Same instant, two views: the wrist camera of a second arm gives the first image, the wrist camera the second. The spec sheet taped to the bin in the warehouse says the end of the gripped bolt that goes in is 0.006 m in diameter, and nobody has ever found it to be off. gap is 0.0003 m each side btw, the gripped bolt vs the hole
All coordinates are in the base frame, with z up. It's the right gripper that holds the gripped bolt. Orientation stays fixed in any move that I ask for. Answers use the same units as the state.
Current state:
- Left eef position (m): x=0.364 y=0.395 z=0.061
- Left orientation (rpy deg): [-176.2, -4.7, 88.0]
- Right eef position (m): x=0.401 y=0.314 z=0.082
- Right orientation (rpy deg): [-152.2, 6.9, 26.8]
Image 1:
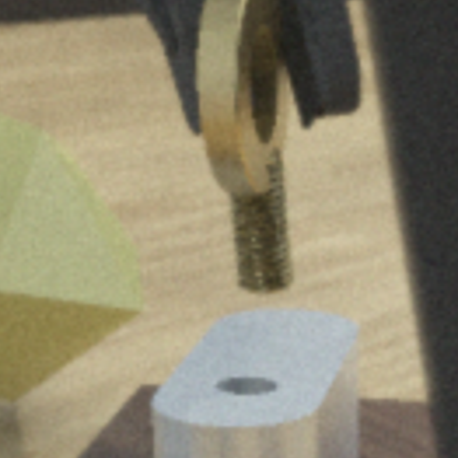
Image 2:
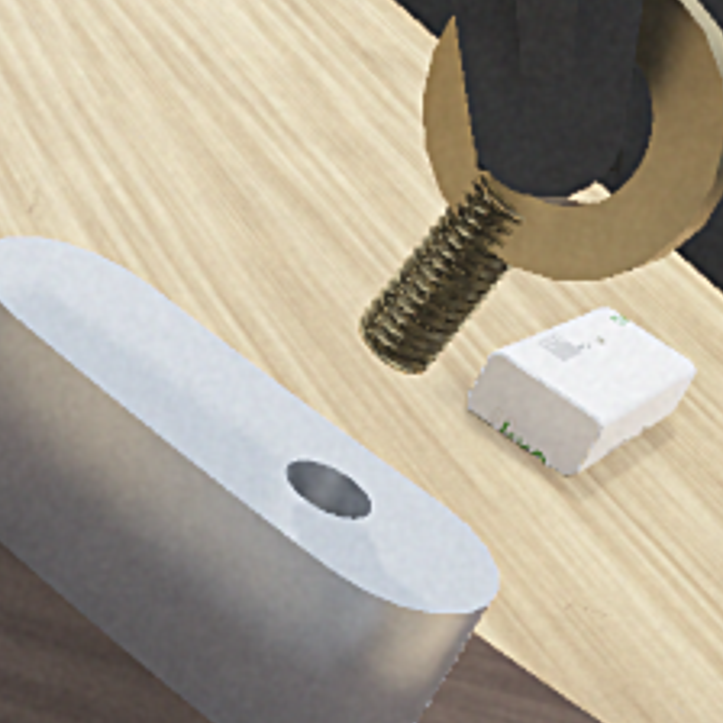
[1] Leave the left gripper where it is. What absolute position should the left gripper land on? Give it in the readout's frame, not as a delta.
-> x=0.364 y=0.395 z=0.061
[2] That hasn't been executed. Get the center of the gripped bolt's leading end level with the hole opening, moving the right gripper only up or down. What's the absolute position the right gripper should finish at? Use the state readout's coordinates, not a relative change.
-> x=0.401 y=0.314 z=0.071
